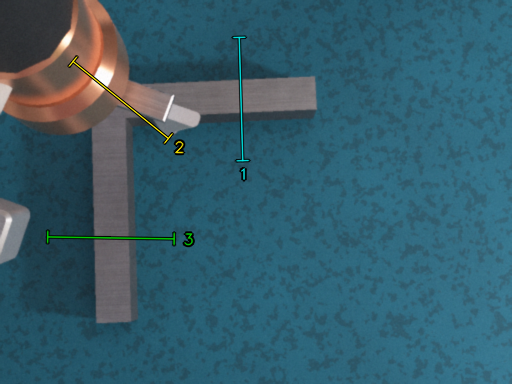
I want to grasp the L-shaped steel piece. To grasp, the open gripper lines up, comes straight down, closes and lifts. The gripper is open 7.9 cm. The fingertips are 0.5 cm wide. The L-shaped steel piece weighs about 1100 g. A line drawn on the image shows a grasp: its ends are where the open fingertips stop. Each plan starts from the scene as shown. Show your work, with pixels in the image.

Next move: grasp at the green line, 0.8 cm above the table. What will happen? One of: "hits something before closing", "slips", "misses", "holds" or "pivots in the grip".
Open fingertips: (47, 236) and (174, 238)
Way in: clear.
The fingers overlap it by 1.8 cm from their tips.
Width at the pads: 2.0 cm
Once gripped, the pads press on it head-on.
Weight: about 1100 g
Center of mass: (163, 157), 5.7 cm horizontally from the middle of where it's gripped
That's more twist than the pads can resist.
Answer: pivots in the grip

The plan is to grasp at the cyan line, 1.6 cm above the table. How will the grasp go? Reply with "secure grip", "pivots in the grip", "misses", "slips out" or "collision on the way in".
Open fingertips: (239, 37) and (242, 160)
Way in: clear.
The fingers overlap it by 1.1 cm from their tips.
Width at the pads: 2.0 cm
Once gripped, the pads press on it head-on.
Weight: about 1100 g
Center of mass: (163, 157), 6.1 cm horizontally from the middle of where it's gripped
That's more twist than the pads can resist.
Answer: pivots in the grip
